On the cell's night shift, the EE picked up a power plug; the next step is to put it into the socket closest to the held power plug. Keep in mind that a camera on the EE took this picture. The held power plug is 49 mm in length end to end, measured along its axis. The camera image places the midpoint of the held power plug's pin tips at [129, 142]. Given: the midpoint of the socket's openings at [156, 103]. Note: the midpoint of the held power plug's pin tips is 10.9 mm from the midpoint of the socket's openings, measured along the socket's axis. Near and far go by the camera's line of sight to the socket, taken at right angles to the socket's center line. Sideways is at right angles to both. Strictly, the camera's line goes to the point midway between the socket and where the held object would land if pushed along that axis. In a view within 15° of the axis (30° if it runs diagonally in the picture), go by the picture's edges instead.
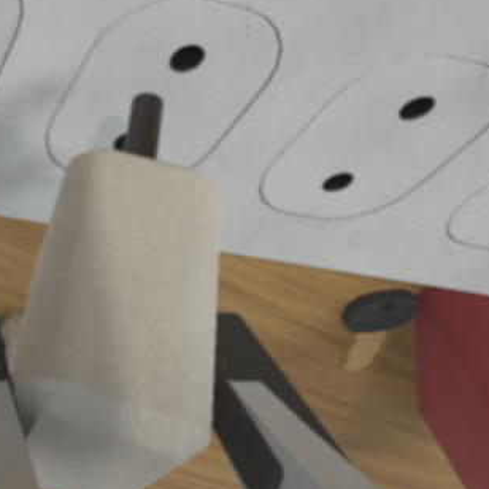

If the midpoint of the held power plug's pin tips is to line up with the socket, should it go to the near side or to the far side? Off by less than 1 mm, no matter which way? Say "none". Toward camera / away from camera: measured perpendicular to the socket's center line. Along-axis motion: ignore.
Far side
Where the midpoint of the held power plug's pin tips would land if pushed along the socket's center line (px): [112, 97]
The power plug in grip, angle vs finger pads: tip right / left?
Right
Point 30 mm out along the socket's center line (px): [222, 244]
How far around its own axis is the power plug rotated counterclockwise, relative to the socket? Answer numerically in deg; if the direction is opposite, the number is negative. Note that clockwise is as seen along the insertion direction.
14
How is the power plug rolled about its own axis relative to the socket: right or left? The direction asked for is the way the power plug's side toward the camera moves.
Left
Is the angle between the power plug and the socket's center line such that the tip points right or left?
Right
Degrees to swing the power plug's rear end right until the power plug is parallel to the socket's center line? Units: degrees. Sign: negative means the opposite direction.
21
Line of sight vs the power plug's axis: 48 degrees
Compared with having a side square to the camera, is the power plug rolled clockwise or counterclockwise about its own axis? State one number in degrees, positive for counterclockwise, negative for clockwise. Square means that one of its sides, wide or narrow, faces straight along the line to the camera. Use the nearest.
-9
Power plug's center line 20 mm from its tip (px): [113, 249]
